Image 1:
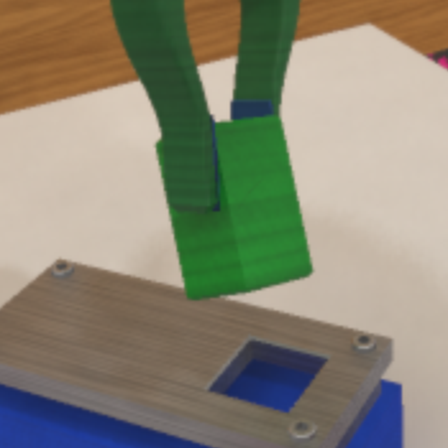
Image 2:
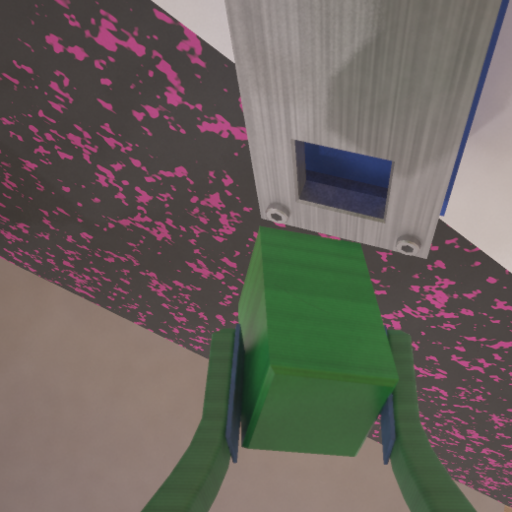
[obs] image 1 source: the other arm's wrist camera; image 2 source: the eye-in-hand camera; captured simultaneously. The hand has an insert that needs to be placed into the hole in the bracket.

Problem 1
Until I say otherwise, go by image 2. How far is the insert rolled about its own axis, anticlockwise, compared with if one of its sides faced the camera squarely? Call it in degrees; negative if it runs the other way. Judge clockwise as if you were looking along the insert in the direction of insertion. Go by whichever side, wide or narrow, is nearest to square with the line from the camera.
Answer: -21.4
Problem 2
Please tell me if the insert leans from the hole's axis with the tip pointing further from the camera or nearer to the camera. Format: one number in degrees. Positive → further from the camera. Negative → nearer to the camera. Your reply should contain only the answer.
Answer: +26.8
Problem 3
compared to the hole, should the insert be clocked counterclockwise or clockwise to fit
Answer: counterclockwise
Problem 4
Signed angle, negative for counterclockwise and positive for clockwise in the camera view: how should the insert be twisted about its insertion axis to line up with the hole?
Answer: -15.2°
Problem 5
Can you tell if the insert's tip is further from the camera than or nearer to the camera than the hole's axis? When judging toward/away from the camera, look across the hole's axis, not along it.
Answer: Nearer
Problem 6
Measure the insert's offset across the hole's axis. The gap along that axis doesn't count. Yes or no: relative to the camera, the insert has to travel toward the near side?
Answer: No
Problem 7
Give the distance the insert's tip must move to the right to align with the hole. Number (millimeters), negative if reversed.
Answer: +2.5
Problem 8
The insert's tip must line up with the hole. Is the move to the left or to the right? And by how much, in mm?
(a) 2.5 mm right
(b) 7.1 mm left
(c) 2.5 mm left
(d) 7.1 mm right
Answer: a
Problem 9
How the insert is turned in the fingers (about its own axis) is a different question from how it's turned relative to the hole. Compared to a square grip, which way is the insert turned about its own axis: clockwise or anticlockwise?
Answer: Clockwise
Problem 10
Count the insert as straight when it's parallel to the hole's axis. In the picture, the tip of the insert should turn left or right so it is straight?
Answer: right
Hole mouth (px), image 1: [268, 372]
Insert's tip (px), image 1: [251, 288]
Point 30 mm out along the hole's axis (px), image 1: [258, 271]
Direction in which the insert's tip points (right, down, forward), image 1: [0.20, 0.98, -0.01]
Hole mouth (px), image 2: [340, 183]
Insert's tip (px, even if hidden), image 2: [297, 272]
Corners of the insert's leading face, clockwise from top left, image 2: [263, 227], [354, 243], [327, 311], [243, 299]
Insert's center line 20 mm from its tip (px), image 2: [306, 338]
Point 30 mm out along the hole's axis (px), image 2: [302, 291]
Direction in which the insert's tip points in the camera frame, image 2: [-0.10, -0.66, 0.75]
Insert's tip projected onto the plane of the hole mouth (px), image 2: [331, 178]
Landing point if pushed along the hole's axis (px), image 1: [259, 376]
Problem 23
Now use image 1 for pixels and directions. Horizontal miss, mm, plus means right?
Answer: -2.2 mm
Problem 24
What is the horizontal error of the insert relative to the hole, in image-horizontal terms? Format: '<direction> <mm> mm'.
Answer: left 2.2 mm
